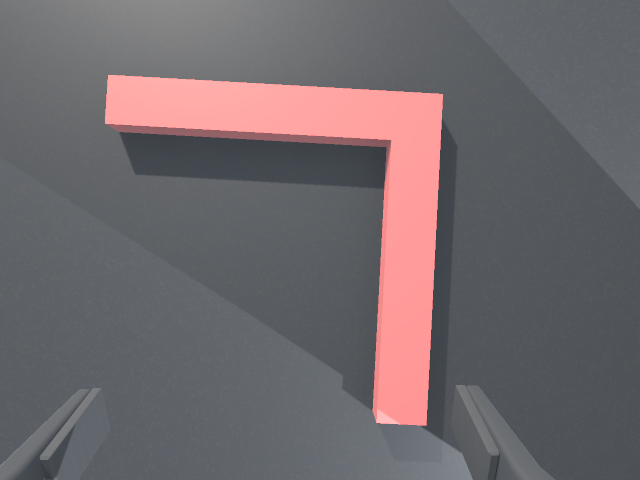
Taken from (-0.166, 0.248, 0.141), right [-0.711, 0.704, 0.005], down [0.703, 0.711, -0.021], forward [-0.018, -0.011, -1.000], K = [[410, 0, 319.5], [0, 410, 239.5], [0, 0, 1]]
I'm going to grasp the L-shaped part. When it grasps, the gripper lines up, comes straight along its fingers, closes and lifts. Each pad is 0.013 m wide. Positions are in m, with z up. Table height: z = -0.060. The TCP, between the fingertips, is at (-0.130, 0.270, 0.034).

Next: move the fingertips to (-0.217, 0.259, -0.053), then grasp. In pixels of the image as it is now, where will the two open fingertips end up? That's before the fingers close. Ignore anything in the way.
(317, 190) and (505, 189)

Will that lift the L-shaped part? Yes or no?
Yes

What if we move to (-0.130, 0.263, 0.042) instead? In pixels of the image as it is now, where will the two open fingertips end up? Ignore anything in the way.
(72, 401) and (444, 398)

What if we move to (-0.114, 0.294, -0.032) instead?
(201, 415) and (415, 413)

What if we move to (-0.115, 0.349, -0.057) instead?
(298, 474) and (484, 472)

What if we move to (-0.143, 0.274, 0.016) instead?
(177, 364) and (471, 361)
